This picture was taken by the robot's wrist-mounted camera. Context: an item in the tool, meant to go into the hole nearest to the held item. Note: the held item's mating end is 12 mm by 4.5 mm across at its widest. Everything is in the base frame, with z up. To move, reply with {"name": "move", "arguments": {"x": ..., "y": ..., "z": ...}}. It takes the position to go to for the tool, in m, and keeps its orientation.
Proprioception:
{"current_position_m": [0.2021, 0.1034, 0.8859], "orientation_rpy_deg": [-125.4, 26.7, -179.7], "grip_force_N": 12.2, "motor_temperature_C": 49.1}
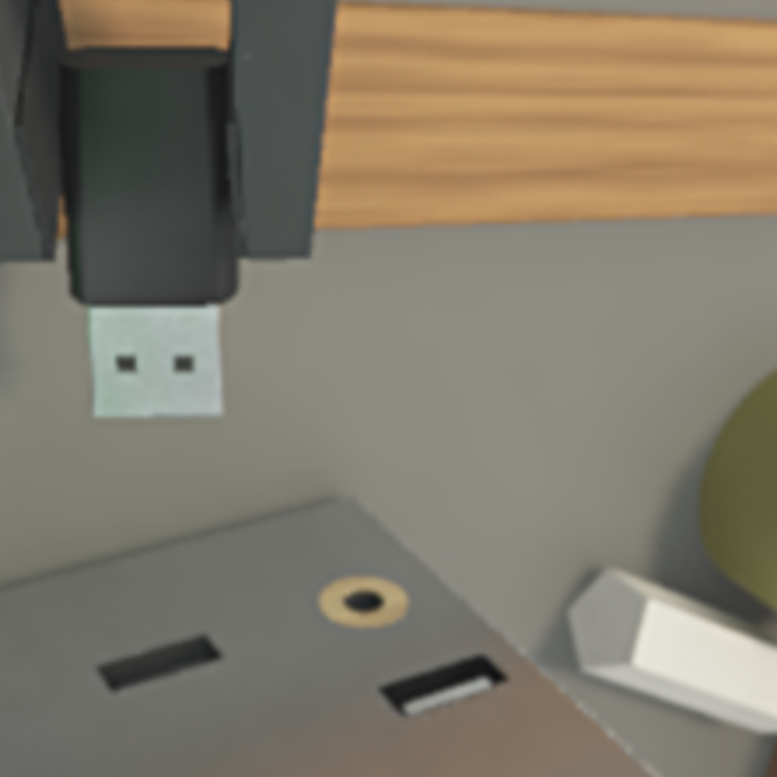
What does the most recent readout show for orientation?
[-125.4, 26.7, -179.7]

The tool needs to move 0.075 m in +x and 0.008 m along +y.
{"name": "move", "arguments": {"x": 0.2771, "y": 0.1114, "z": 0.8859}}
